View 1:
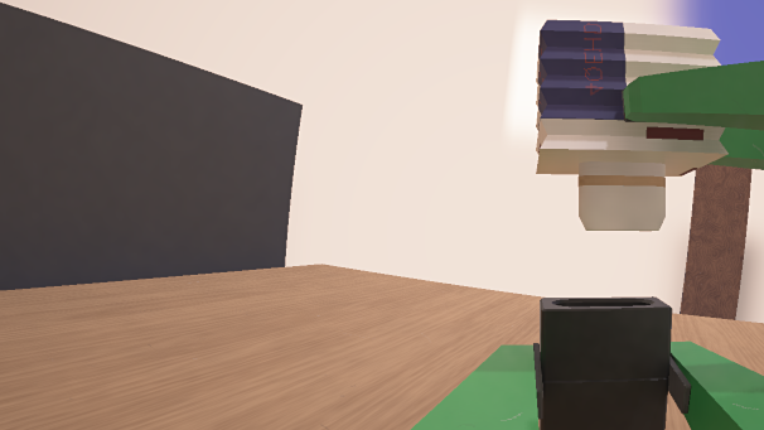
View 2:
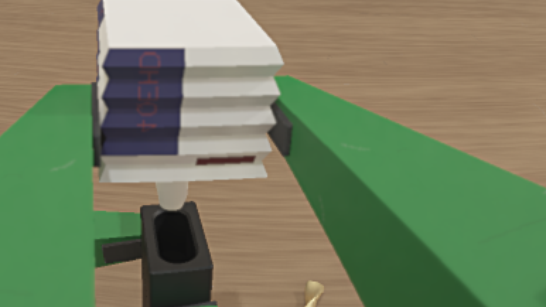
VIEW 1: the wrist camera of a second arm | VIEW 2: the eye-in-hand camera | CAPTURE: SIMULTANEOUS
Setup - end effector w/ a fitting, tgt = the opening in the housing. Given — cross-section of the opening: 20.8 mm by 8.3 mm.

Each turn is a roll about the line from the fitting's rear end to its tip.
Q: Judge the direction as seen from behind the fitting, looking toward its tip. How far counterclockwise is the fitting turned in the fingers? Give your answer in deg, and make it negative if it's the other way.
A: 0

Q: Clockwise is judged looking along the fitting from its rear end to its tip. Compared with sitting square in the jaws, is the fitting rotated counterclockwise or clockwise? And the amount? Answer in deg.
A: 0°
